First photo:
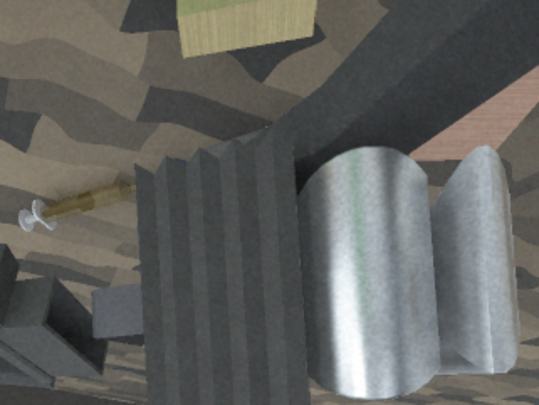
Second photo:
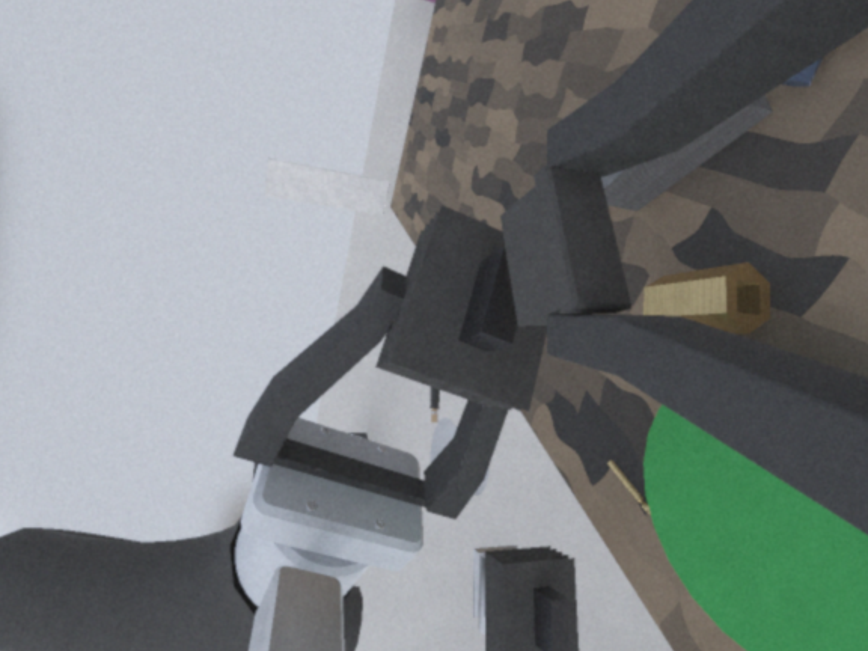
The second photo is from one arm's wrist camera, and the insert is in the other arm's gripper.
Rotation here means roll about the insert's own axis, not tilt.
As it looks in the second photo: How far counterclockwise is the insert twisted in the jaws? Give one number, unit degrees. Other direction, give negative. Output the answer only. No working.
0.3
